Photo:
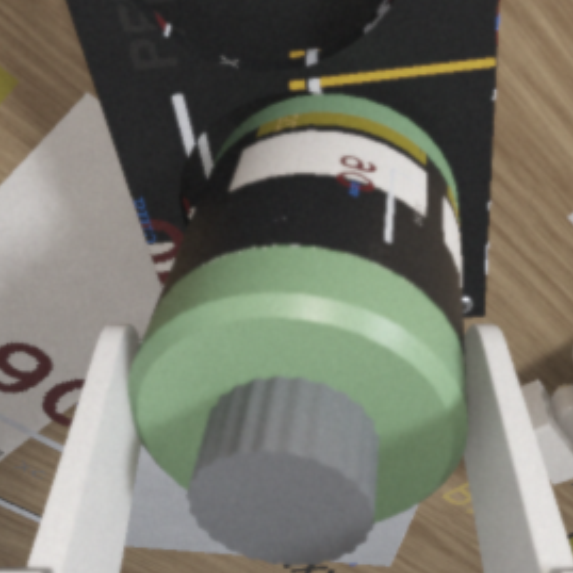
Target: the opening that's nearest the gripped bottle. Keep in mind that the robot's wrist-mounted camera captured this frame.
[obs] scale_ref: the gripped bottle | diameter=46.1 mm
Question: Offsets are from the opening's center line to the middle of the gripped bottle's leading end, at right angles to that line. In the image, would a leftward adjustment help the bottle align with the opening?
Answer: Yes
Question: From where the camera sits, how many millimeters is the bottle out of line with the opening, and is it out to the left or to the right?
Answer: 5.3 mm, to the right
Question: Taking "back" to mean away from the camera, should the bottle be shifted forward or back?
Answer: back
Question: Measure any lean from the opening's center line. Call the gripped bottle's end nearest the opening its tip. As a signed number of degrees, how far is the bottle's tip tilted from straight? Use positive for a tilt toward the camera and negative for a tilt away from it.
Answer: -3.8°
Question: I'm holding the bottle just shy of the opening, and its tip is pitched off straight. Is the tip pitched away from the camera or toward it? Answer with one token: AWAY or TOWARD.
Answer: AWAY
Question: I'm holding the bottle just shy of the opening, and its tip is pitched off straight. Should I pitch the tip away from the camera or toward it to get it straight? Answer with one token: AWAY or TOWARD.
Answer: TOWARD
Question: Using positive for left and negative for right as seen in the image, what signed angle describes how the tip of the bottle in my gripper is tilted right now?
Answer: -6.8°
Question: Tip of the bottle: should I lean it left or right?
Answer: Left.
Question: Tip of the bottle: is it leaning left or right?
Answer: Right.
